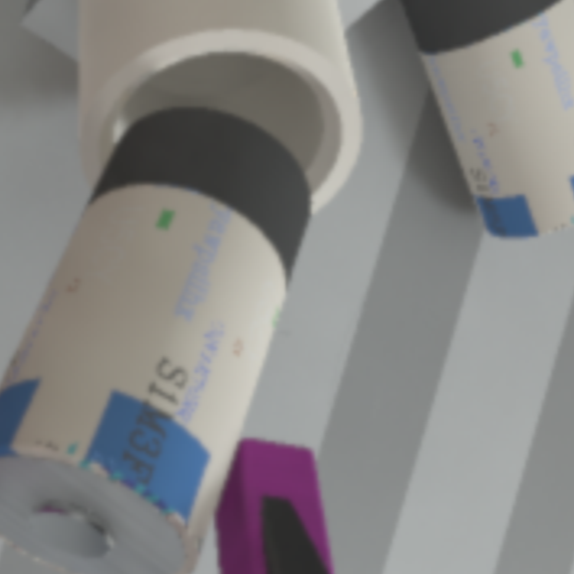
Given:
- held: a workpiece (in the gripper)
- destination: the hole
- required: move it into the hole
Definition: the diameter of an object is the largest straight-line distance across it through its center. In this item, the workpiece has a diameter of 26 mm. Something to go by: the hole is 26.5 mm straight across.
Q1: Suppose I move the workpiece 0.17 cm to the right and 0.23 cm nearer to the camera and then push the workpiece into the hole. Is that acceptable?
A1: Not yet. Swing the workpiece's tail end 20 degrees to the right, pivoting on its leading end. Then make that move, and push it straight in.

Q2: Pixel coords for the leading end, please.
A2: (210, 188)

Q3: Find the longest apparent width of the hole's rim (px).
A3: 212 px

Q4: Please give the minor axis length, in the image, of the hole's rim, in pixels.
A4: 160 px

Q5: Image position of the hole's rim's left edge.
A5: (115, 162)

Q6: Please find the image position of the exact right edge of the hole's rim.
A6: (325, 136)

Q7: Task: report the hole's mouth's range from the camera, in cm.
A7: 14.5 cm

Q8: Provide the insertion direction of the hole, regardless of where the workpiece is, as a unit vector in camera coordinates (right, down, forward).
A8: [-0.02, -0.81, 0.58]

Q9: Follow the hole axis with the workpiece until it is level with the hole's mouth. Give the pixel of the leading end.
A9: (207, 164)

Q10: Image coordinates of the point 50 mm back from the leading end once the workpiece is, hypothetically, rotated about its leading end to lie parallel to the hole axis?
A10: (243, 541)
